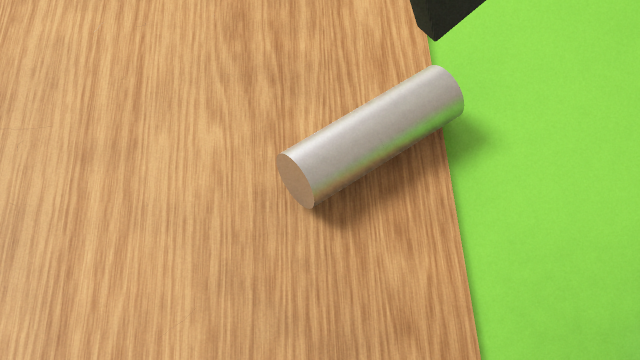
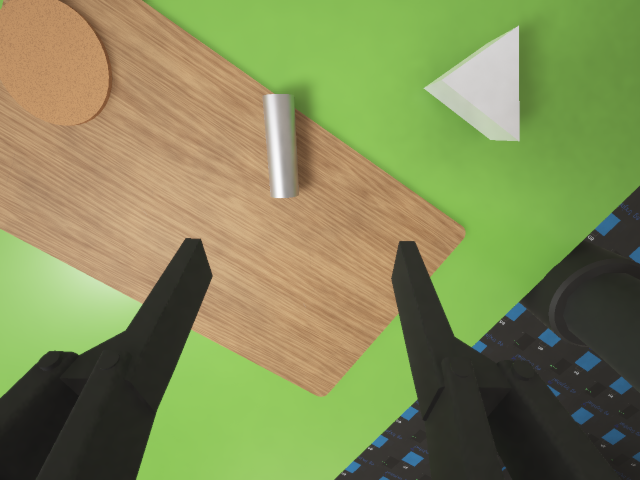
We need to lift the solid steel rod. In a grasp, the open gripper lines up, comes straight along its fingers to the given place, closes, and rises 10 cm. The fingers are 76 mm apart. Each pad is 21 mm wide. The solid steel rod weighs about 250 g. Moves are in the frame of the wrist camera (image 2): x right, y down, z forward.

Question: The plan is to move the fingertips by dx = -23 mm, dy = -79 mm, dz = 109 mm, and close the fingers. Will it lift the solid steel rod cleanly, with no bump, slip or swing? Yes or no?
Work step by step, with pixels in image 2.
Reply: Open fingertips: (230, 146) and (330, 147)
Their height above the table: 17 mm
Way in: clear.
The fingers overlap it by 10 mm from their tips.
Width at the pads: 22 mm
Once gripped, the pads press on it about 15° from head-on.
Weight: about 250 g
Center of mass: (281, 148)
The pads can hold that.
Answer: Yes

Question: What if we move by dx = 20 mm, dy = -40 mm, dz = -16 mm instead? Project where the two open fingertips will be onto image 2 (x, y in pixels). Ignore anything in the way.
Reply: (248, 148) and (464, 150)

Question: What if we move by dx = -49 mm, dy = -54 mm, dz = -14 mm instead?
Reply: (57, 112) and (266, 114)
